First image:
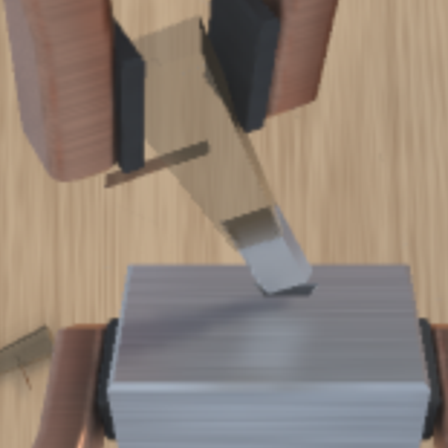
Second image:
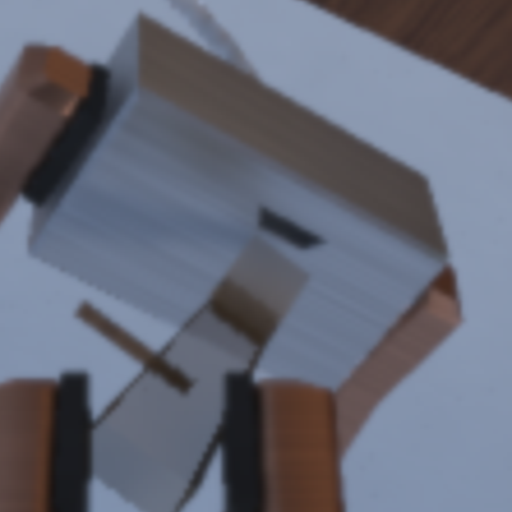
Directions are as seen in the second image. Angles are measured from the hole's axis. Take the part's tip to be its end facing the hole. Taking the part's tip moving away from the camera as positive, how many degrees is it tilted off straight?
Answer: 7°
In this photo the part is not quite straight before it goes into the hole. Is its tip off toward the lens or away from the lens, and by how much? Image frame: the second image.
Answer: Away from the lens, 7°
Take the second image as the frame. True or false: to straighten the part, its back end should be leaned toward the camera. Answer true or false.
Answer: false
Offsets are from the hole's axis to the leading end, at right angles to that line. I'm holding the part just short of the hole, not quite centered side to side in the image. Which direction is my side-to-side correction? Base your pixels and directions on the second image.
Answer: Rightward.
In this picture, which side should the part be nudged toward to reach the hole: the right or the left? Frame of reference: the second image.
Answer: It should be nudged toward the right.
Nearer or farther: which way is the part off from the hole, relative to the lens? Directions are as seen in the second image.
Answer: Farther
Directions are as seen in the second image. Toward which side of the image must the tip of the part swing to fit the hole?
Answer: Left
